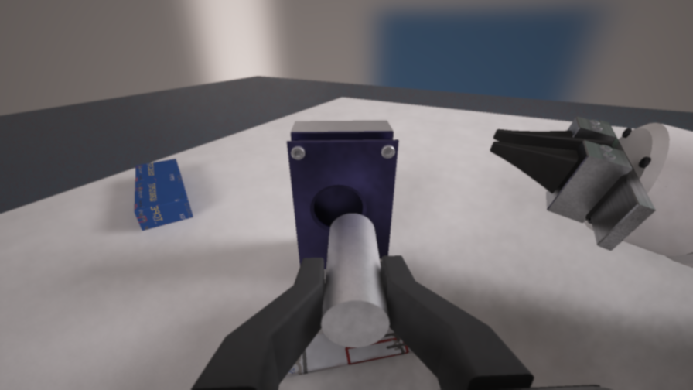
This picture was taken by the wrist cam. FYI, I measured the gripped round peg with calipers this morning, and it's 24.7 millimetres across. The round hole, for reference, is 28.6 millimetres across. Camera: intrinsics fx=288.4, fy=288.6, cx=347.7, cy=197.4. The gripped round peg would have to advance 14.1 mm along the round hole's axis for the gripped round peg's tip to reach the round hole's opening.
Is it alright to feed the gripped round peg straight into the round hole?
Not yet. Swing the gripped round peg's rear end 2.7° away from the viewer, pivoting on its leading end. Shift the gripped round peg 6.9 mm to the left and 6.6 mm toward the viewer. Then push it straight in.
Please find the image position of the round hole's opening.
[338, 209]
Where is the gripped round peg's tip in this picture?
[352, 232]
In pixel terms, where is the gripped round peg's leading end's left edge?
[329, 233]
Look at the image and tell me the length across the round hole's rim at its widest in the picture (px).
49
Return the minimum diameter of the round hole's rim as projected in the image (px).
42
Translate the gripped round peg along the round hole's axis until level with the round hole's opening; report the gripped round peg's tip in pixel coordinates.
[350, 218]
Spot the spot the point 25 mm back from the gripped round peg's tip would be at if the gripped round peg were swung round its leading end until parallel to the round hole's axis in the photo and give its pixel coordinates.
[355, 264]
